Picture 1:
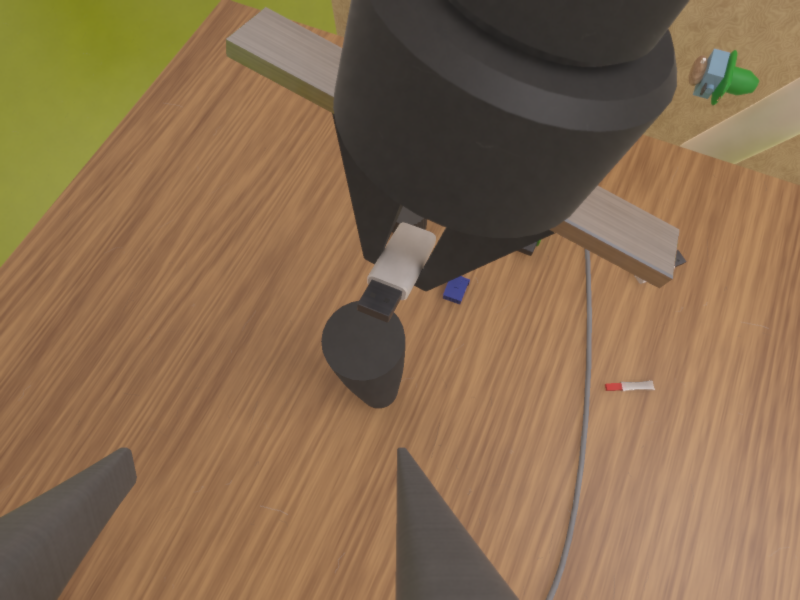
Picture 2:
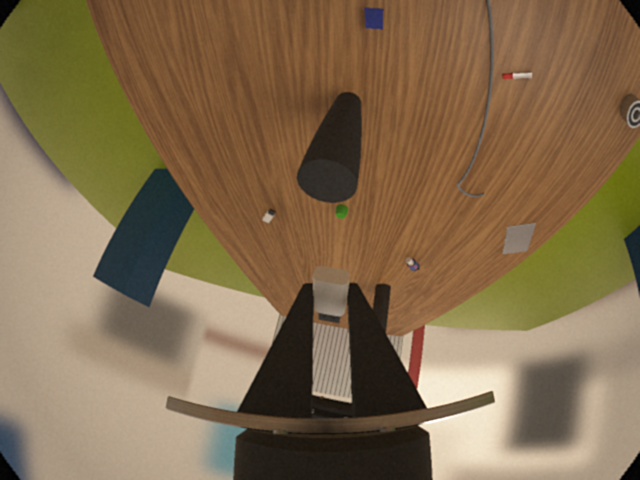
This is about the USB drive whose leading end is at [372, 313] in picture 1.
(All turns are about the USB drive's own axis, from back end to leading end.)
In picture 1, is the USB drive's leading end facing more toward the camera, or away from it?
toward
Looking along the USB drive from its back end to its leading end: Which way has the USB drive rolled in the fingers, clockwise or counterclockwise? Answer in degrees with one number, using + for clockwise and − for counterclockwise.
12
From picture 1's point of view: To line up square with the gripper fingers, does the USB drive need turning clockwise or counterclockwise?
clockwise
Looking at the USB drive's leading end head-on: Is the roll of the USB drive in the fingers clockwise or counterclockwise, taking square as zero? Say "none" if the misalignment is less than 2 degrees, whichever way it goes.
counterclockwise
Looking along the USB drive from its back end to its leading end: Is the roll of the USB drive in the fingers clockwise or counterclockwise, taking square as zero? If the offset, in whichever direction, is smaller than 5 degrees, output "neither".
clockwise
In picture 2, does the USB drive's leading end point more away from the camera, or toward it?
away
